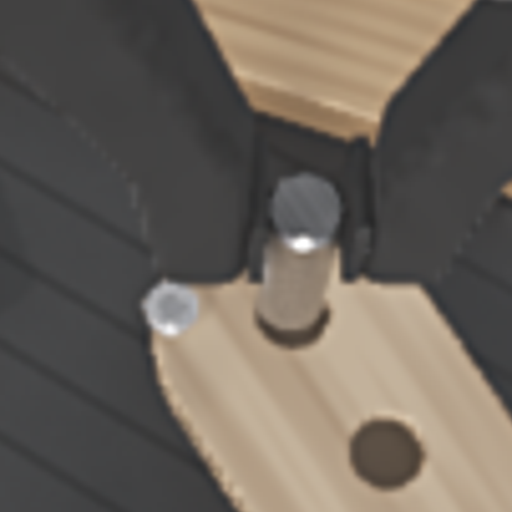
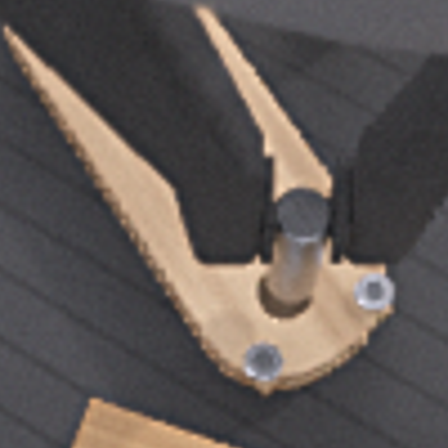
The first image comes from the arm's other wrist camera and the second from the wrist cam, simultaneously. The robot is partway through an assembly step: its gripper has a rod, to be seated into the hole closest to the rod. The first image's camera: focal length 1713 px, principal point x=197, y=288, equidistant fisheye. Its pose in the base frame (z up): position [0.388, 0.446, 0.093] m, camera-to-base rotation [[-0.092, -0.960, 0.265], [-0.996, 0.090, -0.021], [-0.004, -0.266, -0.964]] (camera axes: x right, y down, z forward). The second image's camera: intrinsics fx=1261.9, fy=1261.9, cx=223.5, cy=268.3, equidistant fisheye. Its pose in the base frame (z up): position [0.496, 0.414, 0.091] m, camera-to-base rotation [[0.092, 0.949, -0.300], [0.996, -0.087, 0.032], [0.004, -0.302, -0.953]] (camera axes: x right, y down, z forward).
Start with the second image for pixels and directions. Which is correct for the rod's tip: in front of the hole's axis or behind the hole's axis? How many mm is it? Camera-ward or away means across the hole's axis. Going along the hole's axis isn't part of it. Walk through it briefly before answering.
The second image: tip at x=291, y=278, hole at x=284, y=292
The first image: tip at x=289, y=298, hole at x=293, y=311
Let g be the gap along the axis, d the offset away from the second image's camera, and s the offset to the right in the second image
s ≈ 0.7 mm
In the second image it looks 2.3 mm out along the axis: 0.29 g + 0.96 d - 0.01 s = 2.3
In the first image it looks 1.4 mm out along the axis: 0.26 g - 0.97 d - 0.01 s = 1.4
Solving: g = 6.8 mm, d = 0.4 mm
Final answer: behind, 0.4 mm
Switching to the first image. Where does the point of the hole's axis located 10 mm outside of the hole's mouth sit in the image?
x=297, y=289
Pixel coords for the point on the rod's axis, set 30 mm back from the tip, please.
x=305, y=214
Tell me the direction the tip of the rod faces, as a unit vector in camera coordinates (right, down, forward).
[0.00, 0.28, 0.96]
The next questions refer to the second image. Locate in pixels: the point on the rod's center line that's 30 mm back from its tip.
x=303, y=217
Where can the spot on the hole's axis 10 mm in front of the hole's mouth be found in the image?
x=287, y=274
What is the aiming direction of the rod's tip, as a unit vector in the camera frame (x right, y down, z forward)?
[0.00, 0.28, 0.96]
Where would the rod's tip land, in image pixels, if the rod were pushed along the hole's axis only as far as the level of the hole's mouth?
x=289, y=291
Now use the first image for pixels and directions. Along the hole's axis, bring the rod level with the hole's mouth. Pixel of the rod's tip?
x=286, y=313
